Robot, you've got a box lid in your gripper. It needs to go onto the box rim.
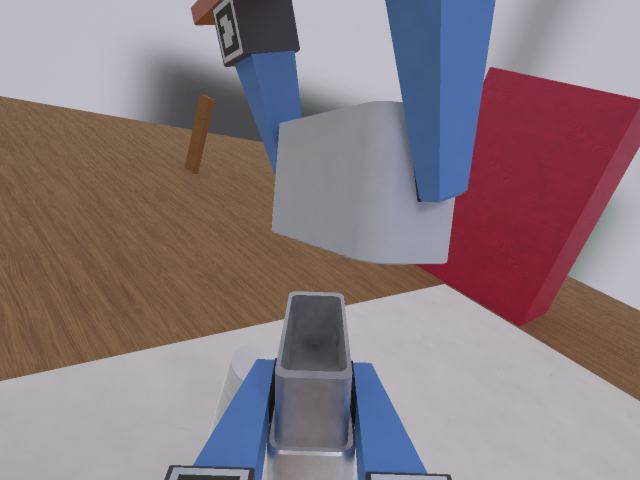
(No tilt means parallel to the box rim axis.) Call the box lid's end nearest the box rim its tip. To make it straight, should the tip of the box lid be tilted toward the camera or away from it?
The tip should be tilted 10° away from the camera.
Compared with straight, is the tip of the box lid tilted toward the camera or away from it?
The tip is tilted 10° toward the camera.
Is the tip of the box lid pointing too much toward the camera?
Yes
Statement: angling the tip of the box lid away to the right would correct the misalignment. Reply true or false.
true
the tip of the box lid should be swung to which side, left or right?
right
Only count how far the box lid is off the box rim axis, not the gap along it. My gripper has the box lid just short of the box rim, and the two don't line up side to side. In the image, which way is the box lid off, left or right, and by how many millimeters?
Right, 8 mm
